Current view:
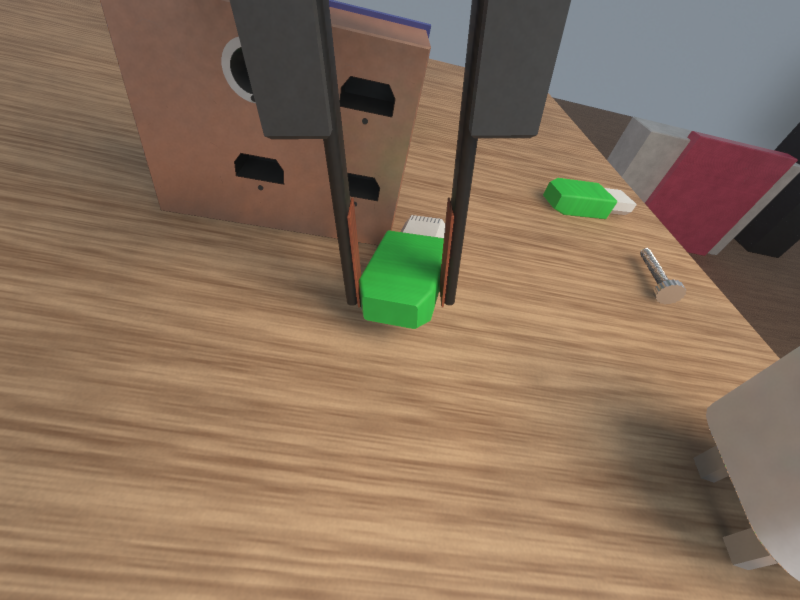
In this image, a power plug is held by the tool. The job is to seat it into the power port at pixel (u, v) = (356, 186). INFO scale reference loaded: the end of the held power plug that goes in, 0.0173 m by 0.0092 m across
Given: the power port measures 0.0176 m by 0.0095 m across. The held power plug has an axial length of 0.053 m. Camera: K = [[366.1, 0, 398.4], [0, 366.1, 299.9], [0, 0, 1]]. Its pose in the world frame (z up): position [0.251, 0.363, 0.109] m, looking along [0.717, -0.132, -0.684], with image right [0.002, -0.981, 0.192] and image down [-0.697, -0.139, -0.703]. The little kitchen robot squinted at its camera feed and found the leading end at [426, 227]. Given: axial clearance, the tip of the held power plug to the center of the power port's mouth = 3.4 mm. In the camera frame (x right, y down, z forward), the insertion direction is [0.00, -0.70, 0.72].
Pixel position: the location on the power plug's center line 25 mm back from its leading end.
[411, 261]
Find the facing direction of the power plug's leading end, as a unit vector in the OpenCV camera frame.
[0.26, -0.63, 0.73]
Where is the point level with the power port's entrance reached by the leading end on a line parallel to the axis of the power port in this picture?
[425, 222]
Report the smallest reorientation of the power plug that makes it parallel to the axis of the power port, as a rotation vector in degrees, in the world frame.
[0, 0, 15]
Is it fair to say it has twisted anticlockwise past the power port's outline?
Yes
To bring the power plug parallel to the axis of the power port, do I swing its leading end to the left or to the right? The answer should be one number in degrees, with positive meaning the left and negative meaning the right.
15
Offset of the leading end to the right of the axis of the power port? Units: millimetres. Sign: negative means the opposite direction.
27
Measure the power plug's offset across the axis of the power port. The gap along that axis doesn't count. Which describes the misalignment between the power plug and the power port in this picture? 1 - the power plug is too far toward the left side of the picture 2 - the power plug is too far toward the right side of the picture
2
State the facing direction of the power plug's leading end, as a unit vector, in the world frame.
[0.96, -0.26, -0.01]
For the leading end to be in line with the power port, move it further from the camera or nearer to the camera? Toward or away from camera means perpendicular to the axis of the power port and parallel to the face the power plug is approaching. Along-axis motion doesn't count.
Nearer
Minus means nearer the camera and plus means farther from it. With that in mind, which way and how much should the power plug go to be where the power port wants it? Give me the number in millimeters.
-15 mm
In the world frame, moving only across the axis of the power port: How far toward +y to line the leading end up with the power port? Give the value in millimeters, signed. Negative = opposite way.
29
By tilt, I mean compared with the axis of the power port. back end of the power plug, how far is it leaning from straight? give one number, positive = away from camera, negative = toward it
-3°
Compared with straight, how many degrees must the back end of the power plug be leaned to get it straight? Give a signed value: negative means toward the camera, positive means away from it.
+3°
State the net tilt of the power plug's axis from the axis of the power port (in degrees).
15
